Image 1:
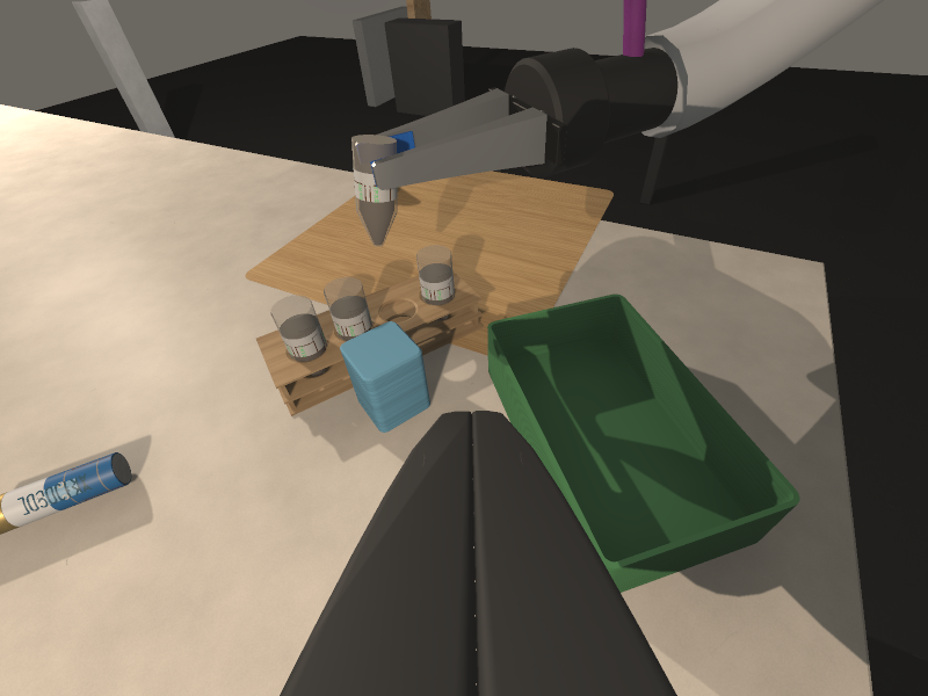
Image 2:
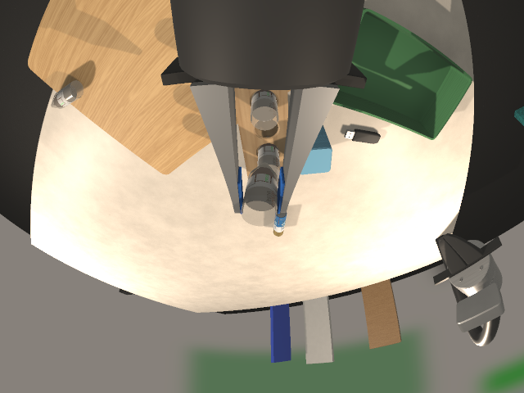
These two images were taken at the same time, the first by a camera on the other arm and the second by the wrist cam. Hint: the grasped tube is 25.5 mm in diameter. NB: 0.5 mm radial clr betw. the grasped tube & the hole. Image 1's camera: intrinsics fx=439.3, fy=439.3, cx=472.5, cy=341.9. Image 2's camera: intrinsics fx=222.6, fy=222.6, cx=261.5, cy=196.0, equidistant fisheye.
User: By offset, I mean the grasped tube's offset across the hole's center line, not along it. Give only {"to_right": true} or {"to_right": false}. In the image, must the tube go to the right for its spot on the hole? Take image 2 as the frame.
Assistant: {"to_right": true}
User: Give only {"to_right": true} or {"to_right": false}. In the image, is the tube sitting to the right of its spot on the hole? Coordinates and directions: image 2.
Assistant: {"to_right": false}
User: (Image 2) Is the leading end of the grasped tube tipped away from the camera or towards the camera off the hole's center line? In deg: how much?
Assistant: 11 deg away
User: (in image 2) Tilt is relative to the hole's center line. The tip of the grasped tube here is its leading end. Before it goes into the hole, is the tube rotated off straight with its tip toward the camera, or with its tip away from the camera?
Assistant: It's rotated with its tip away from the camera.
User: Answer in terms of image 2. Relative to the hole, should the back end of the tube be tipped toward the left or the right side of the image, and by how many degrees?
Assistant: Toward the right side, 4 degrees
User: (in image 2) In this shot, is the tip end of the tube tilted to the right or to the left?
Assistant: It's tilted to the right.
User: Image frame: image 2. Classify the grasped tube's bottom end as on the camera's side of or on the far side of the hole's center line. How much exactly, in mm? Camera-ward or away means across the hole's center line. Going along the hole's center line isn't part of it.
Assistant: 4 mm to the far side
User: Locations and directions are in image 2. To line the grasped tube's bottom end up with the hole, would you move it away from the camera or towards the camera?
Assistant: Towards
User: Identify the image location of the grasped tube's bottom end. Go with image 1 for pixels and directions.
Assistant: [378, 244]
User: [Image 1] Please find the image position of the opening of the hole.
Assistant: [398, 310]
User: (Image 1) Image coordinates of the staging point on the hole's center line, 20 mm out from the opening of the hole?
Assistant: [393, 288]
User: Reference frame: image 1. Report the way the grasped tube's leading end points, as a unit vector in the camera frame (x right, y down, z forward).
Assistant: [-0.09, 0.82, 0.57]
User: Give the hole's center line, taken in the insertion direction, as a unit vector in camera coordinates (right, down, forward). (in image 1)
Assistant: [0.04, 0.72, 0.70]
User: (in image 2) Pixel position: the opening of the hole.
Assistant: [266, 128]
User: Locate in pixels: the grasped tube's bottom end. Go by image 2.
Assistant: [264, 165]
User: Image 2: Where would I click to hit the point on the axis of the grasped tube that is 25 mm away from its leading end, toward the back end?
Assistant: [262, 181]
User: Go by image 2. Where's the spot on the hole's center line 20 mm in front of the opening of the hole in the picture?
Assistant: [266, 139]
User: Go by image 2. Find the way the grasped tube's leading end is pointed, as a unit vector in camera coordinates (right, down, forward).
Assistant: [0.08, -0.65, 0.76]
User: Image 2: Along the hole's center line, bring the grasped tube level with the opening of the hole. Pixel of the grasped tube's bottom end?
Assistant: [264, 131]
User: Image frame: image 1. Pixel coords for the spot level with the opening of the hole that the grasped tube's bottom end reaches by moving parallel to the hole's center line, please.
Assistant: [392, 309]
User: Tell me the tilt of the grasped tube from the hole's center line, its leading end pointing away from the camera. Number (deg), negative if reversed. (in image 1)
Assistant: -7
